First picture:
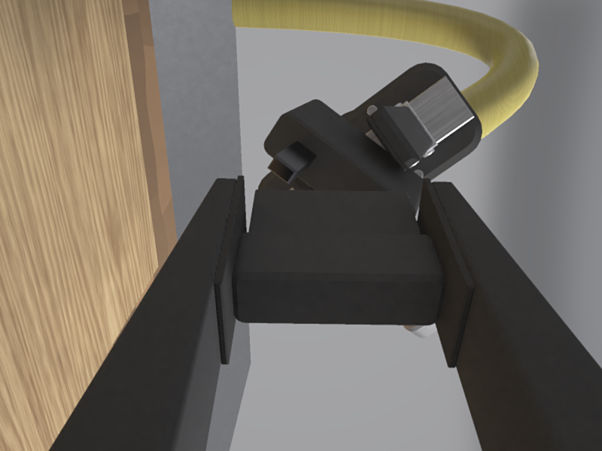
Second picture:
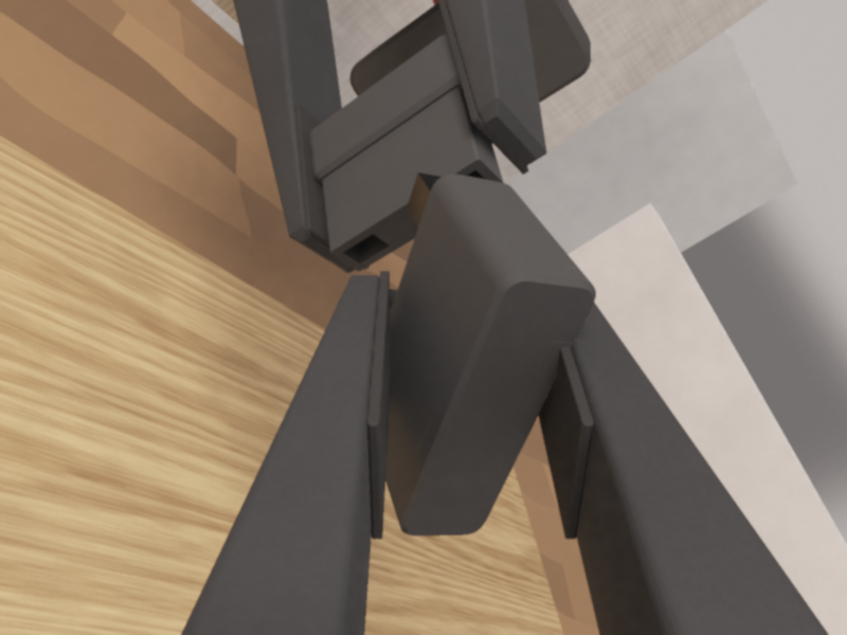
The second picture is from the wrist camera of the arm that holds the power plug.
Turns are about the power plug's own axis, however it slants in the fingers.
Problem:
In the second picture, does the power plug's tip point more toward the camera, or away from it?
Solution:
Away
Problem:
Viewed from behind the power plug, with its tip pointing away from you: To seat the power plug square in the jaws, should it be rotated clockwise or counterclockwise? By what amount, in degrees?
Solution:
17 degrees counterclockwise
